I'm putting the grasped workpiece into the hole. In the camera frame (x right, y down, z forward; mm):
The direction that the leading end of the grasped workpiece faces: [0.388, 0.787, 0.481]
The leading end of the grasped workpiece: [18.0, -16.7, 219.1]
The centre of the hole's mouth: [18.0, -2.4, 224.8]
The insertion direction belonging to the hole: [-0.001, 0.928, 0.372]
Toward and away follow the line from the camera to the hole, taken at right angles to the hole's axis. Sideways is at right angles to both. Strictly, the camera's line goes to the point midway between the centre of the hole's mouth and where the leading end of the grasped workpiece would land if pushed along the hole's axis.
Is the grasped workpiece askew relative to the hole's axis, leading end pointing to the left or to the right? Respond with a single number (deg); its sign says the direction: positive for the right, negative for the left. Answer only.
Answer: 22

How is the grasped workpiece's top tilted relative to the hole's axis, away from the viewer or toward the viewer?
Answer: toward

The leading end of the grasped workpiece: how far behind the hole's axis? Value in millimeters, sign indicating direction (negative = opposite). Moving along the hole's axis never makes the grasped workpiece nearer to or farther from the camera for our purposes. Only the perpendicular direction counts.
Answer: 0.0
